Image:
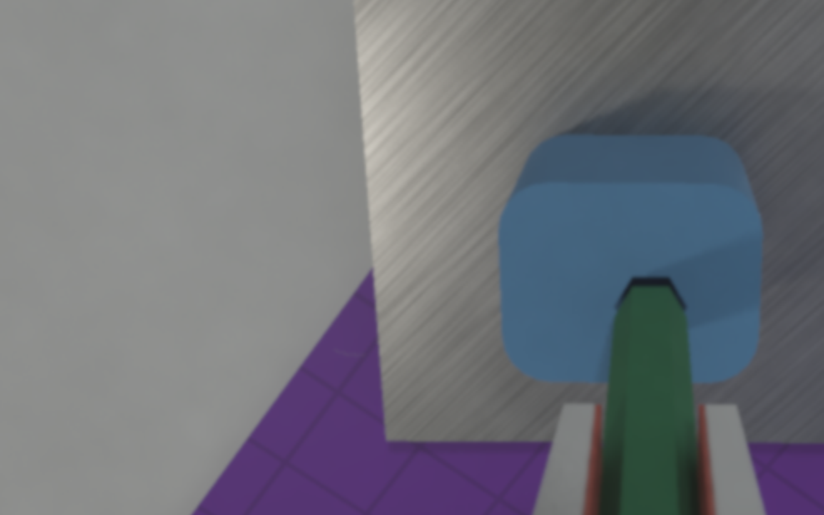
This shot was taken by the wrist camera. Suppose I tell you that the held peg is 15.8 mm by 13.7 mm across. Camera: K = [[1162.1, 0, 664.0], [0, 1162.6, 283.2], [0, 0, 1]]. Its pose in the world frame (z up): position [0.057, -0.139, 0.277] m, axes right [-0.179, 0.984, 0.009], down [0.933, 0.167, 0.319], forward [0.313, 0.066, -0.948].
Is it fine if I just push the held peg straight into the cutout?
Yes. It's lined up and straight, so guide it straight in.
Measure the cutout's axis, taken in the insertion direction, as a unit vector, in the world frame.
[0.00, 0.00, -1.00]
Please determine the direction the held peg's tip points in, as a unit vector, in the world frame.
[0.00, 0.00, -1.00]
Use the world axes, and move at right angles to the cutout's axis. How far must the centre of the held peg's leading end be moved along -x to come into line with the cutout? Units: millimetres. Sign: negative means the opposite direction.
0
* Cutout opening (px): (650, 307)
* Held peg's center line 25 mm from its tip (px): (650, 360)
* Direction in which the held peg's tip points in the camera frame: [-0.01, -0.32, 0.95]
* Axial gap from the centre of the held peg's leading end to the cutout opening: 6 mm
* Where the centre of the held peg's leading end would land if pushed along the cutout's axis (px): (650, 307)
